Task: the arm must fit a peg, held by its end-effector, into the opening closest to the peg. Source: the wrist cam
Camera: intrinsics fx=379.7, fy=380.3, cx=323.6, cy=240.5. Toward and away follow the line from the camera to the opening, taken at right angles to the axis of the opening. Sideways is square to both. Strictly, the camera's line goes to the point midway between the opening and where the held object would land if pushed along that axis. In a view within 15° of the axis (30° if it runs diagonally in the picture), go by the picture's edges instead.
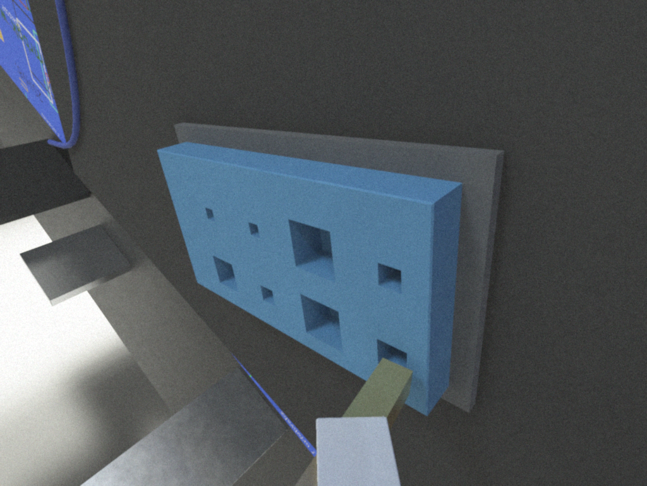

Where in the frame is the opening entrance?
[391, 358]
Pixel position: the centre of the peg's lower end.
[396, 375]
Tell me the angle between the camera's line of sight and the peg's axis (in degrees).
48°
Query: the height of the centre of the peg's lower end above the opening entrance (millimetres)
4.3 mm
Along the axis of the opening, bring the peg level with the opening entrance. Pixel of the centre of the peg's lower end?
[403, 367]
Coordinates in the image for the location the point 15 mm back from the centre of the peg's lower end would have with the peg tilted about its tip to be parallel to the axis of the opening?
[367, 408]
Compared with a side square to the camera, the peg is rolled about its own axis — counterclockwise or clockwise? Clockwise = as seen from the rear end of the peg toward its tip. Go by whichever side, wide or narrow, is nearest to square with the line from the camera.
Counterclockwise
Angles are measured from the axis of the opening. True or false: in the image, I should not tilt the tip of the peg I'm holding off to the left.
True
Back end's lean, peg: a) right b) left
a
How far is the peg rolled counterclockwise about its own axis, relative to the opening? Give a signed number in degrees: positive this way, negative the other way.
-5
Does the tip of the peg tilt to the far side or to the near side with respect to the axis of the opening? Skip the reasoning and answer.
Far side
